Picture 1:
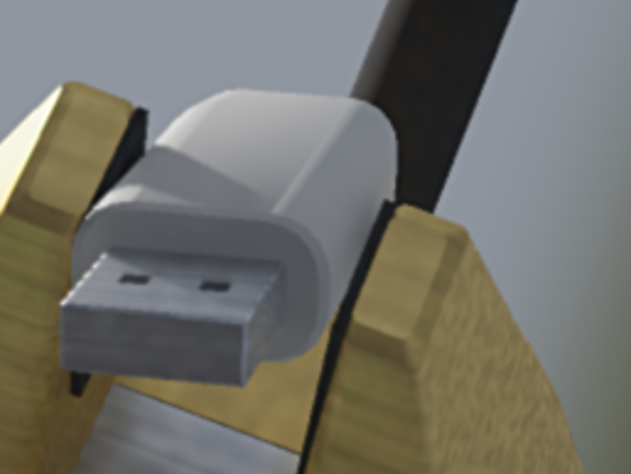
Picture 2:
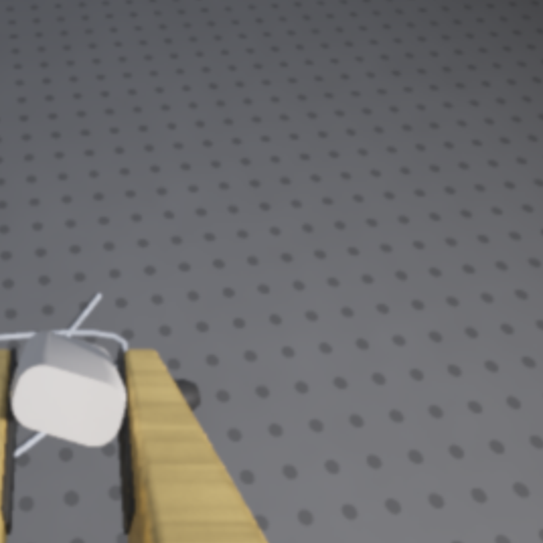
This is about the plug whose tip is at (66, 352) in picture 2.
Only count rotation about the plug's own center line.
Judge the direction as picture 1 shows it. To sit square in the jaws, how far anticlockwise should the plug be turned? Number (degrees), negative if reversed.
-17
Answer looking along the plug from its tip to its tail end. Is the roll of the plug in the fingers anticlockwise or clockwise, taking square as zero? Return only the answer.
anticlockwise
